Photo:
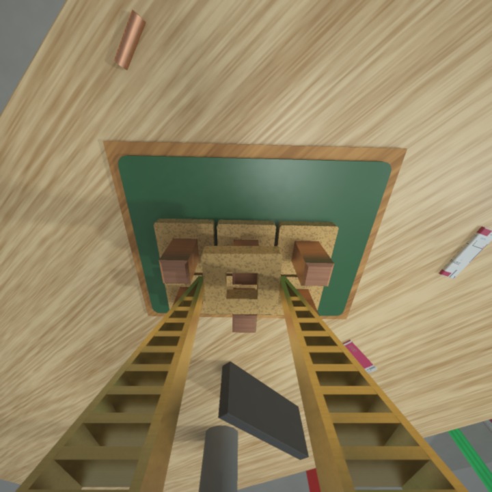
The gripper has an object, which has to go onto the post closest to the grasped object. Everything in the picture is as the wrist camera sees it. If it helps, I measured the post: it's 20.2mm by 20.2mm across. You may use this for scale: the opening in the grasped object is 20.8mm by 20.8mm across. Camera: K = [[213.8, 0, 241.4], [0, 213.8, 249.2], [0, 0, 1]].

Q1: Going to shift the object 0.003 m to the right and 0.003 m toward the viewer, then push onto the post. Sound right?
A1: Not yet. That move goes the wrong way. Move the object 0.003 m to the right and 0.003 m away from the viewer. Then slide it straight on.

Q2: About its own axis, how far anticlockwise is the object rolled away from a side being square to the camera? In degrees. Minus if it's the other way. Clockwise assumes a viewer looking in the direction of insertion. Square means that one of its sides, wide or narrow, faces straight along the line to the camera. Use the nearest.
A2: 0

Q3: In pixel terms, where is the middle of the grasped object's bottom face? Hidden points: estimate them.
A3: (241, 277)

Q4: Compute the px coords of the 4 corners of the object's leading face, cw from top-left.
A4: (203, 245), (280, 245), (274, 304), (209, 303)

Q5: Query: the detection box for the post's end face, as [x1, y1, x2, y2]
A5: [235, 265, 258, 284]

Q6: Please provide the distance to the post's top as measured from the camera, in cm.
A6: 15.3 cm

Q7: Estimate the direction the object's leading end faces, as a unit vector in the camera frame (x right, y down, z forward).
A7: [0.01, -0.48, 0.88]

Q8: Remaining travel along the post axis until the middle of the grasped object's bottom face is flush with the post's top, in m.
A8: 0.007 m

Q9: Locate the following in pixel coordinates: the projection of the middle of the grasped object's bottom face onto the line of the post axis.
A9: (246, 281)
